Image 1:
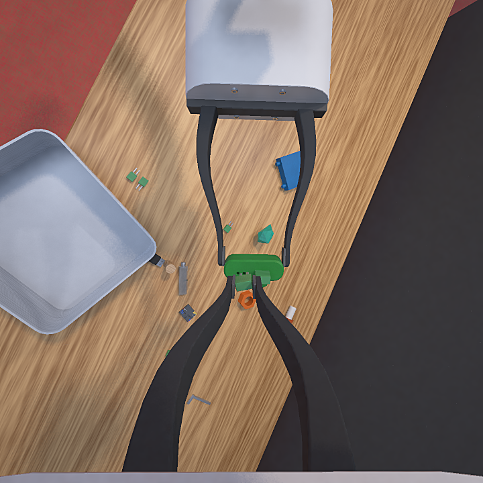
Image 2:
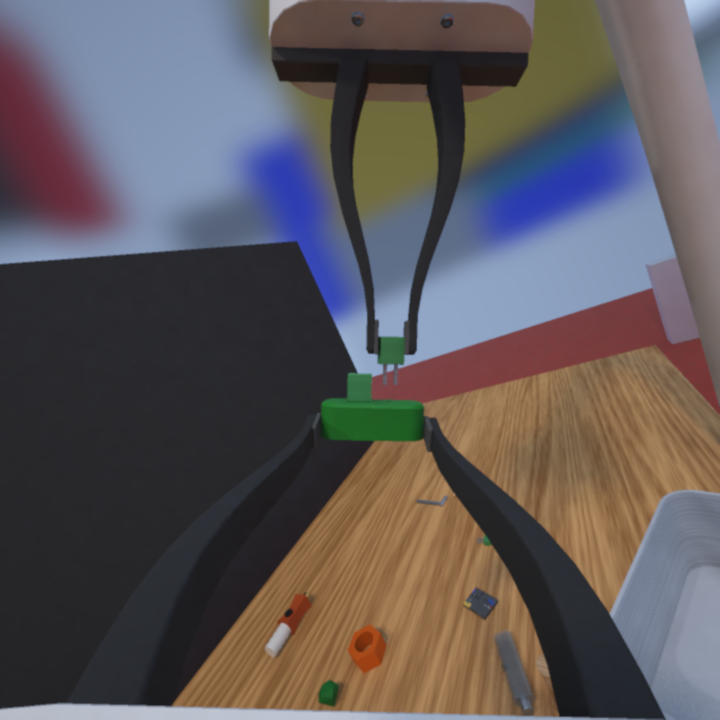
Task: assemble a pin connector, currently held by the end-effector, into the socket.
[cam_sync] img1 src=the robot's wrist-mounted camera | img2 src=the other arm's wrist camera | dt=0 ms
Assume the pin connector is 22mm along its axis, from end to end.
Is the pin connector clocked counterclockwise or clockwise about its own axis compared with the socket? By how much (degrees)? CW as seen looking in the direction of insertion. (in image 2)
Unclear from this view: somewhere between 3° counterclockwise and 33° counterclockwise. A closer look or another angle would help.
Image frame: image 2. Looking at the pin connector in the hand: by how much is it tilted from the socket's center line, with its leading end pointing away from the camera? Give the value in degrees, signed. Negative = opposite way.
0
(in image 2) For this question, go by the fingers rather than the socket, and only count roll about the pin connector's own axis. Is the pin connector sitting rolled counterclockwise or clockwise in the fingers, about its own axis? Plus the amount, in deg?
Can't tell exactly from this view: probably between 4° clockwise and 26° counterclockwise. A closer look or another angle would help.
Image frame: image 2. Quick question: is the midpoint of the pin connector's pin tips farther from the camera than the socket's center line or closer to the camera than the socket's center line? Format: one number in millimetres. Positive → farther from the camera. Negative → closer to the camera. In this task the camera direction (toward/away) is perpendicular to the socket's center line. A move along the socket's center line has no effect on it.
-4
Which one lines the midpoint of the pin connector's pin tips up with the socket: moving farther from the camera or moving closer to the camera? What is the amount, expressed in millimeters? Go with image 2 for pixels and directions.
farther, 4 mm
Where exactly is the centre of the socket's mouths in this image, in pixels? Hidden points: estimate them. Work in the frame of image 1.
[240, 273]
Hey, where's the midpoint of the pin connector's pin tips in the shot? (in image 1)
[244, 273]
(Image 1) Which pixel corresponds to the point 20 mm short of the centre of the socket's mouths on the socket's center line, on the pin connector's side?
[240, 284]
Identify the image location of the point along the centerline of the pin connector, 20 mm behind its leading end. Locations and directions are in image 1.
[243, 284]
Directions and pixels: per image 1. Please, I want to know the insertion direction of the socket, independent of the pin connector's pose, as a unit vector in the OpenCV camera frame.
[-0.02, -0.27, 0.96]
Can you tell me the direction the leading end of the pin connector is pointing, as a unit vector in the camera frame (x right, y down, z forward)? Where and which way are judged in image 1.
[-0.02, -0.27, 0.96]
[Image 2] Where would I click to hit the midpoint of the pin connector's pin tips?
[390, 384]
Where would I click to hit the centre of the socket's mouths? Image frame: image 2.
[394, 401]
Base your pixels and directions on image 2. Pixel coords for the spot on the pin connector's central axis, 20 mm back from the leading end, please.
[391, 341]
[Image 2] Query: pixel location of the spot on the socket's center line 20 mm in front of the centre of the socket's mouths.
[395, 359]
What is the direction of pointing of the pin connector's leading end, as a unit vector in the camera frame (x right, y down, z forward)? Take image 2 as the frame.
[-0.02, 1.00, 0.07]
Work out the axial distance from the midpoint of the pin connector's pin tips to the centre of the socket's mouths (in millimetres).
8 mm
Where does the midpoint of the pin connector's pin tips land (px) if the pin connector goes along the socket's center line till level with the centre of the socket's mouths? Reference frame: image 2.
[389, 402]
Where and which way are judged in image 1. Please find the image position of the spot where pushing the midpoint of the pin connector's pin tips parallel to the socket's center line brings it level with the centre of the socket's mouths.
[244, 269]
